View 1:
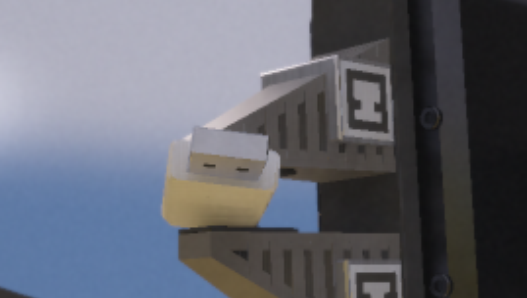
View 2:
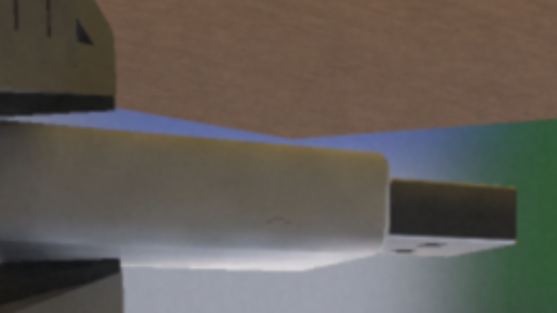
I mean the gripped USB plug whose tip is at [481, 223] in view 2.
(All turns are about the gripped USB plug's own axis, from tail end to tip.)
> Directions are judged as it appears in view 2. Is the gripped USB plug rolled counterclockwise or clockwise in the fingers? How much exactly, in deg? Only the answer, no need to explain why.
Counterclockwise, 9 degrees
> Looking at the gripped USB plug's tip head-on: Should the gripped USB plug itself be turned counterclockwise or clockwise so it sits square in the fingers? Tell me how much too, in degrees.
Counterclockwise, 9 degrees
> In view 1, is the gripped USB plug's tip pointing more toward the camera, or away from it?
Toward
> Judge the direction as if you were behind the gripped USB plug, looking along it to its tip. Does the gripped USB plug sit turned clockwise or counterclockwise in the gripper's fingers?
Counterclockwise
